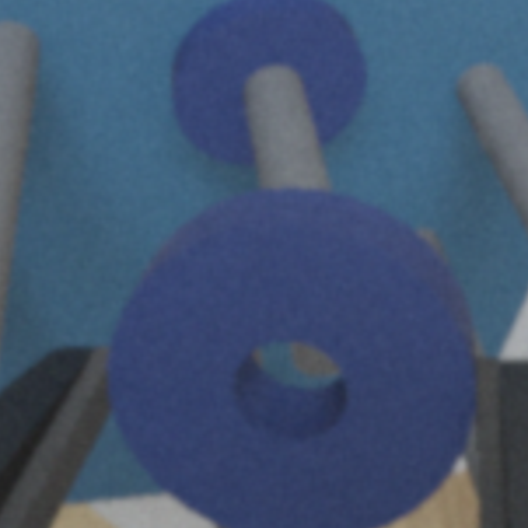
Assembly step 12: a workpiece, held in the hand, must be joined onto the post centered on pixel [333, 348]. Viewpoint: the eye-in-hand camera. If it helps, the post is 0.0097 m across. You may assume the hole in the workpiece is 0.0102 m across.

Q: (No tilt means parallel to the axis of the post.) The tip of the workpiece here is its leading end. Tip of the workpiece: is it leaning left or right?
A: Right.
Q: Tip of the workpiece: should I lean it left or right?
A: Left.
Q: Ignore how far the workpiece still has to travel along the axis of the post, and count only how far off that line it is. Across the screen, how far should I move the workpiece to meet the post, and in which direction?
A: 3 mm to the right
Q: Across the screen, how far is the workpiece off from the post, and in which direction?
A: 3 mm to the left
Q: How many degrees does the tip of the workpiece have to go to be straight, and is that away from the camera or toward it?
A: 18°, toward the camera
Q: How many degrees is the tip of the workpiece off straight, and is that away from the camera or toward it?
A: 18°, away from the camera
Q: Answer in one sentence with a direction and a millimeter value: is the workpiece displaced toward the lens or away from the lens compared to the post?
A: It is displaced 21 mm toward the lens.
